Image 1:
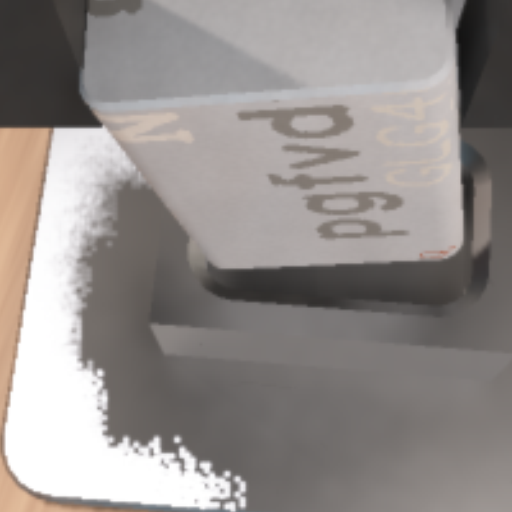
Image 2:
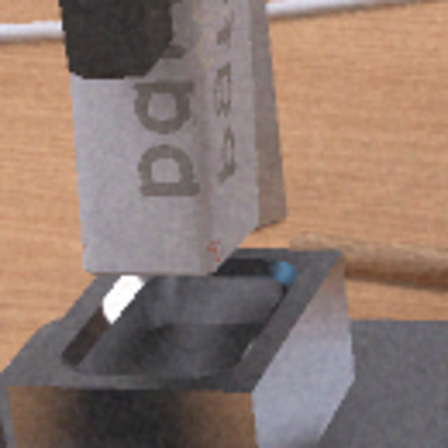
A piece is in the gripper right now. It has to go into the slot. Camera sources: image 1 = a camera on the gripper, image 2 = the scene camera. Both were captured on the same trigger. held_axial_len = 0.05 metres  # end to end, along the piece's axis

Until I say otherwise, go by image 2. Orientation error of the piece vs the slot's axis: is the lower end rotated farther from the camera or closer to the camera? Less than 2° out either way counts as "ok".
closer

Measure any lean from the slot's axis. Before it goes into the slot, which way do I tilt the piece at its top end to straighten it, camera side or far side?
Camera side

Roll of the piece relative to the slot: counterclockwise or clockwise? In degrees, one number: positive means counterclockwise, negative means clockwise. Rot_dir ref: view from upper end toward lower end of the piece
5

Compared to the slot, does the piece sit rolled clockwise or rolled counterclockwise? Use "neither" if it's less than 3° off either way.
counterclockwise

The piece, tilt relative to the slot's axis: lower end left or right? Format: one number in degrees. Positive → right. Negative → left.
-4

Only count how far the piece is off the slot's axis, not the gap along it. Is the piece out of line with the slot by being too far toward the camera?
No

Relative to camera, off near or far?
Far

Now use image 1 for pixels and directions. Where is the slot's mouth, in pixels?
(341, 215)

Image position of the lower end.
(331, 197)

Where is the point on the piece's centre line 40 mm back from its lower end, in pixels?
(279, 54)

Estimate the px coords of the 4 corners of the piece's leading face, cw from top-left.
(212, 143), (453, 127), (460, 255), (209, 267)

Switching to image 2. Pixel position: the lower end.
(174, 249)

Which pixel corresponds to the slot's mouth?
(182, 314)

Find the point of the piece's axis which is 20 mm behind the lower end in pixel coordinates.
(165, 103)

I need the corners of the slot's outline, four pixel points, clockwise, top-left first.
(147, 262), (292, 265), (220, 372), (64, 367)

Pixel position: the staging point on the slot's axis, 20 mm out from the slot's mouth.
(165, 178)

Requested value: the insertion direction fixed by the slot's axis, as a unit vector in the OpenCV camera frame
[0.08, 0.87, 0.48]

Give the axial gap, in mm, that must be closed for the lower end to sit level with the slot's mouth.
9.1 mm

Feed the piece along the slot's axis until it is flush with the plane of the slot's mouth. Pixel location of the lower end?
(181, 309)

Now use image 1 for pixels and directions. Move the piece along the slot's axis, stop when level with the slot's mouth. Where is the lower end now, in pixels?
(328, 218)

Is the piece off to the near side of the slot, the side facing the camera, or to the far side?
near

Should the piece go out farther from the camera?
Yes
